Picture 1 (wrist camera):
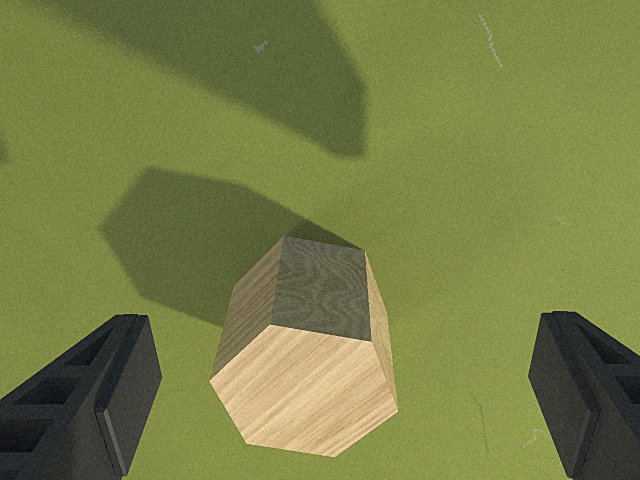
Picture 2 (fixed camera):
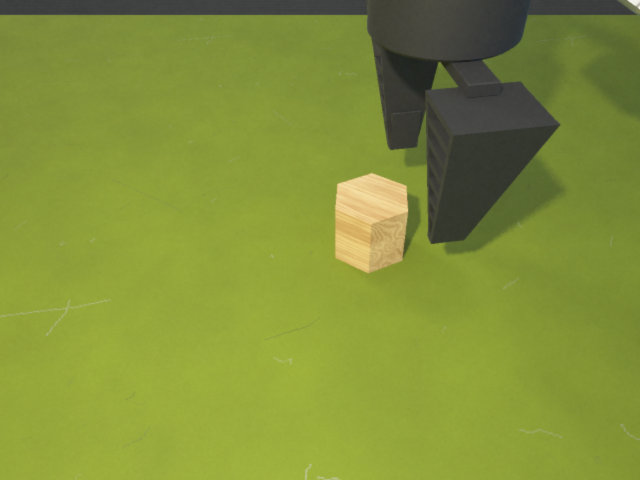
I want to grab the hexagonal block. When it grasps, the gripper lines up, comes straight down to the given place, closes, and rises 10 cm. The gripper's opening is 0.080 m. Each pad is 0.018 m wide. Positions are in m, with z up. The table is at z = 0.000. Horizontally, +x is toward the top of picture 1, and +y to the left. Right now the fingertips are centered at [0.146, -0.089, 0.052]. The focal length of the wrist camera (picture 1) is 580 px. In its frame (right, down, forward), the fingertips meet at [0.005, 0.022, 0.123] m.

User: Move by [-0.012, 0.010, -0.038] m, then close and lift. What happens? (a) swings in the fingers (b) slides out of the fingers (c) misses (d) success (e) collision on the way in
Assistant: d

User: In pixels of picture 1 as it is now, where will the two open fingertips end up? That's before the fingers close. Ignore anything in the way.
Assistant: [163, 286] and [450, 284]

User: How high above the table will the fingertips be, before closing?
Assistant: 0.014 m

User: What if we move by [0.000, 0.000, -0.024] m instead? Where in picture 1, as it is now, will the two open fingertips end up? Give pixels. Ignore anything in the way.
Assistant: [183, 281] and [506, 278]

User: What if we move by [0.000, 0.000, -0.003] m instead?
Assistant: [159, 337] and [529, 335]
